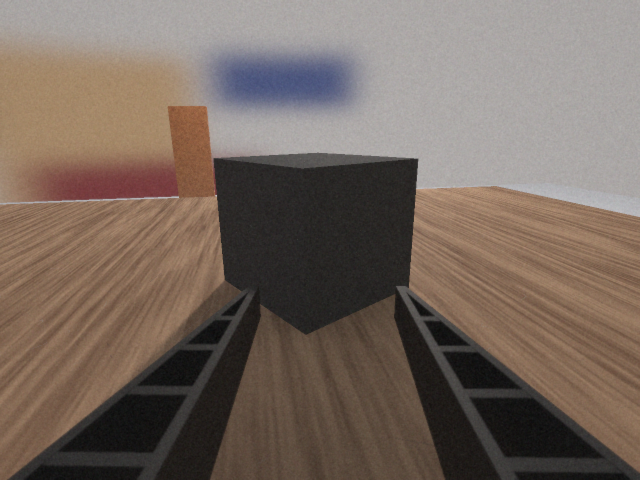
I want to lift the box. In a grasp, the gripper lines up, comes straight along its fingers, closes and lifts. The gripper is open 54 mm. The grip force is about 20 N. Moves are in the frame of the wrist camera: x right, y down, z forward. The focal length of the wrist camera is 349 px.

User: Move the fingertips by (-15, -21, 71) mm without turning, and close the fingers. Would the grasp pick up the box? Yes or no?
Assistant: No

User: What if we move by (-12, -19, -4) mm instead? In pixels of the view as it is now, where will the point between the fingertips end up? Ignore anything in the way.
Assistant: (297, 255)

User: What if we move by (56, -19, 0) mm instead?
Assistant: (467, 254)
